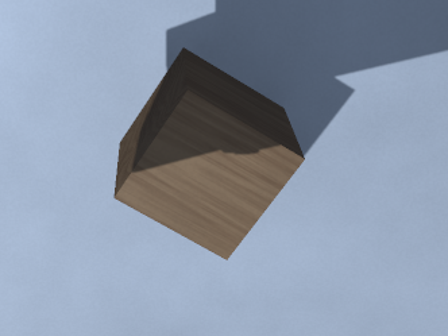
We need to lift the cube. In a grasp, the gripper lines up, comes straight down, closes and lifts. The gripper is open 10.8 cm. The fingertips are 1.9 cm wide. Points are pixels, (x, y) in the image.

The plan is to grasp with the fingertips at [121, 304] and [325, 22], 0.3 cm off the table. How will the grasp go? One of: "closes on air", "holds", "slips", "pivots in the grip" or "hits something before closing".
holds
